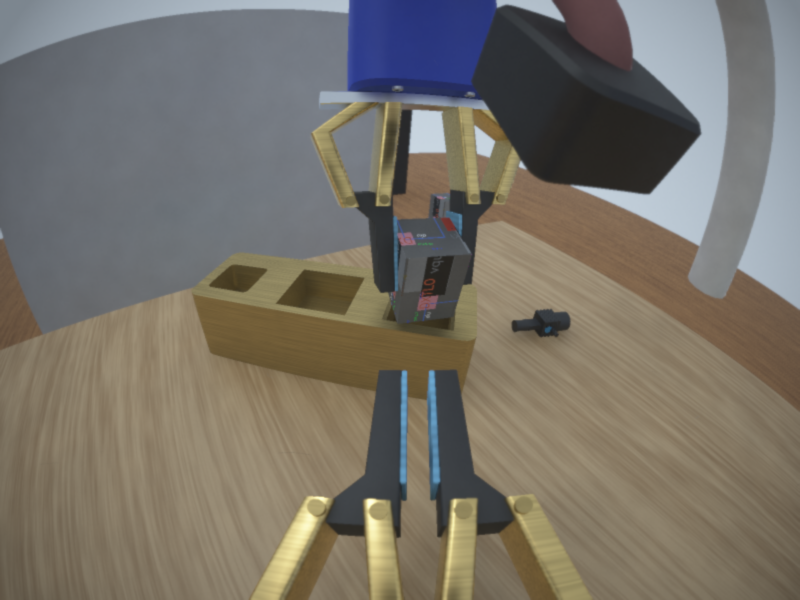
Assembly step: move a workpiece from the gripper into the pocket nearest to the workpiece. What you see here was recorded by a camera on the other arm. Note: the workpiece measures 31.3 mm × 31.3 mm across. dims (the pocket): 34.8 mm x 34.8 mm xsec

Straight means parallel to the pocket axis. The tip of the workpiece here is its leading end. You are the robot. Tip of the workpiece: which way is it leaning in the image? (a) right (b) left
b
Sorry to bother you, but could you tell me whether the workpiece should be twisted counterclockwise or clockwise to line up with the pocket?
Clockwise
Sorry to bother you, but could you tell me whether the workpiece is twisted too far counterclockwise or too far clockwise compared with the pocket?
Counterclockwise
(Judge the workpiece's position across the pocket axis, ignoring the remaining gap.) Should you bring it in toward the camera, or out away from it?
Out away from it
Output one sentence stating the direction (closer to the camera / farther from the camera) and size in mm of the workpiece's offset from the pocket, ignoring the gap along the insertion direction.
The workpiece is 2.3 mm closer to the camera.
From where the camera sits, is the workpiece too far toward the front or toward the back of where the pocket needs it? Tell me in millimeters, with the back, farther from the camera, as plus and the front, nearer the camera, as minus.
-2.3 mm
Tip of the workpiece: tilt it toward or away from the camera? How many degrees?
Toward, 12°
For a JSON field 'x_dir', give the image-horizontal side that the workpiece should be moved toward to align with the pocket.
right
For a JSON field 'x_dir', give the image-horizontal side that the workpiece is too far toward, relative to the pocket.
left
